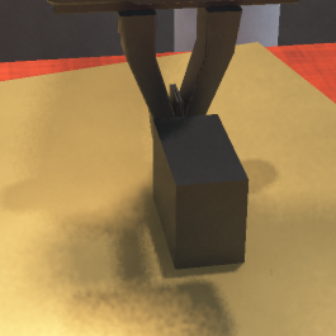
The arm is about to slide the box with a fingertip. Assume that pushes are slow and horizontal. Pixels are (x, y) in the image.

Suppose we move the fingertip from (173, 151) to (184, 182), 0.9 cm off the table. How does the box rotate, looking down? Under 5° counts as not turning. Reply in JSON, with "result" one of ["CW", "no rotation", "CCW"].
{"result": "no rotation"}
